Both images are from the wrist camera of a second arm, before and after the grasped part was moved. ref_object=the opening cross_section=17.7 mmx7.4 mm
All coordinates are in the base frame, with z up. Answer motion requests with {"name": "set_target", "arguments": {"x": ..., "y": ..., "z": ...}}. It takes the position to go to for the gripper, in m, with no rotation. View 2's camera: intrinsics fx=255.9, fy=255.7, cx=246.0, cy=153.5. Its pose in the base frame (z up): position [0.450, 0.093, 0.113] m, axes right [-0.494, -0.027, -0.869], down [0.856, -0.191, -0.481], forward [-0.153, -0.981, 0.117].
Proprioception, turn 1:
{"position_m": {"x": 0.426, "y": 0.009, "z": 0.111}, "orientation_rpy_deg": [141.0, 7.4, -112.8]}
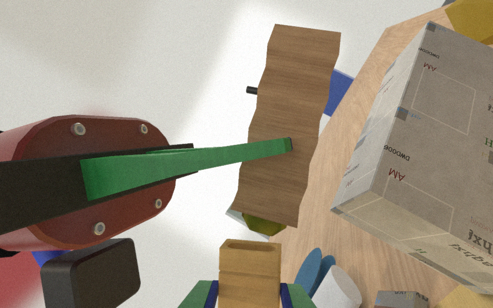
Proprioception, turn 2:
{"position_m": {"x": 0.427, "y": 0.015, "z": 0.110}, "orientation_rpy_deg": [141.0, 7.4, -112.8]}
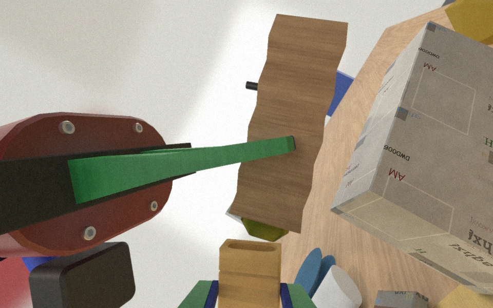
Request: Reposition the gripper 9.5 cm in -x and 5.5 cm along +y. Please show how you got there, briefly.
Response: Now at {"x": 0.427, "y": 0.015, "z": 0.110}
Move by {"x": -0.095, "y": 0.055, "z": 0.000}
x: 0.427 - 0.095 = 0.332
y: 0.015 + 0.055 = 0.070
z: 0.110 + 0.000 = 0.110
=> {"name": "set_target", "arguments": {"x": 0.332, "y": 0.070, "z": 0.110}}
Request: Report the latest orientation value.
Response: [141.0, 7.4, -112.8]
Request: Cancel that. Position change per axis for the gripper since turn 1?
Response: {"x": 0.001, "y": 0.006, "z": -0.001}
